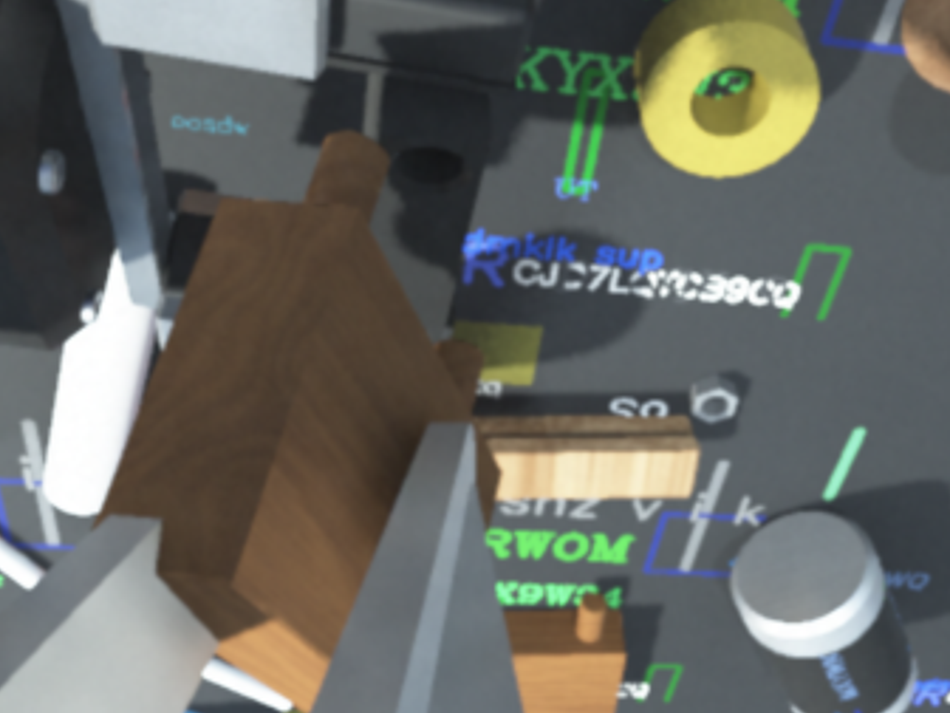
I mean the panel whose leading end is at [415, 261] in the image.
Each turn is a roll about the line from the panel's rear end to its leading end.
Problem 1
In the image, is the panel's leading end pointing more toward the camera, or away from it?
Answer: Away

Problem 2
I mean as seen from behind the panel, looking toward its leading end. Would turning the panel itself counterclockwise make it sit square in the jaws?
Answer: No

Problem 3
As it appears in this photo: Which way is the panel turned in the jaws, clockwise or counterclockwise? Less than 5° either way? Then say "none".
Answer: Counterclockwise
